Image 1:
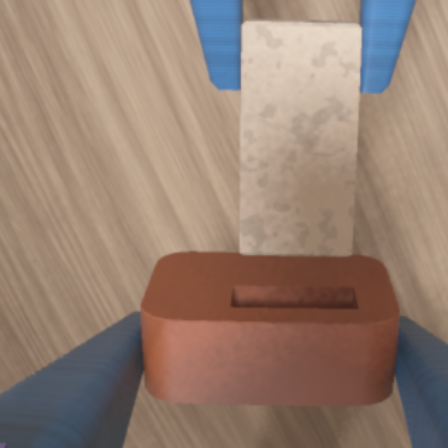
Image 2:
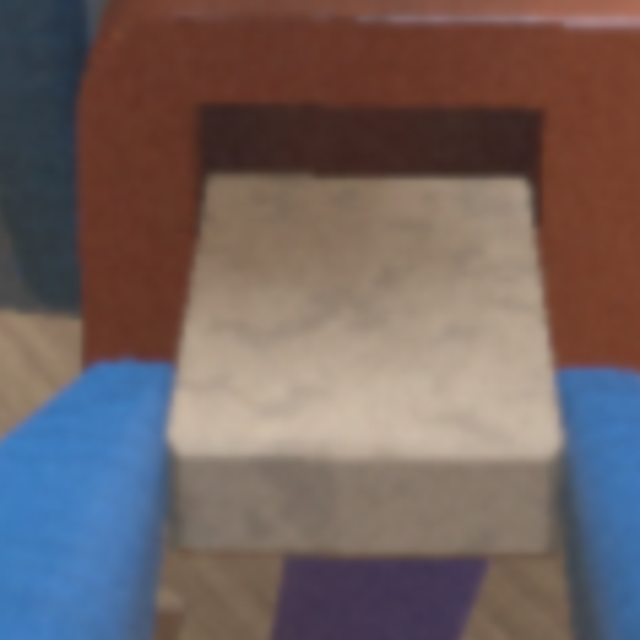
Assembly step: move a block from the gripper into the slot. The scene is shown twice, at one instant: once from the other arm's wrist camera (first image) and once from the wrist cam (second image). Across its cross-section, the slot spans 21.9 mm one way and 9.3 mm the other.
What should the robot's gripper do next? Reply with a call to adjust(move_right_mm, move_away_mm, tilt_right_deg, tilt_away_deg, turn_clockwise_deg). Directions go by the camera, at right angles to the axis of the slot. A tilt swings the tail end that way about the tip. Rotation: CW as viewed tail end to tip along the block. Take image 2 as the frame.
adjust(0.0, 0.0, 0, 0, 0)
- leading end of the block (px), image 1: (295, 250)
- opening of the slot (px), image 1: (294, 297)
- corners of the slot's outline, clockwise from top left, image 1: (233, 285), (353, 287), (358, 309), (230, 307)
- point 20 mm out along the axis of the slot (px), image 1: (297, 188)
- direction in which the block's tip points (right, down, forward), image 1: [-0.02, 0.97, 0.25]
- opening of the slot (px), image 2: (367, 175)
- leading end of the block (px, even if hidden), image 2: (367, 224)
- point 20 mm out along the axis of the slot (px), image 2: (366, 292)
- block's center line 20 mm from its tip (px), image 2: (365, 352)
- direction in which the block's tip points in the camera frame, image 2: [-0.02, -0.21, 0.98]
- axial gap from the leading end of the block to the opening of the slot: 8.8 mm
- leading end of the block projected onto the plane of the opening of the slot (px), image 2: (367, 175)
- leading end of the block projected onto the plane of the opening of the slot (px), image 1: (294, 297)
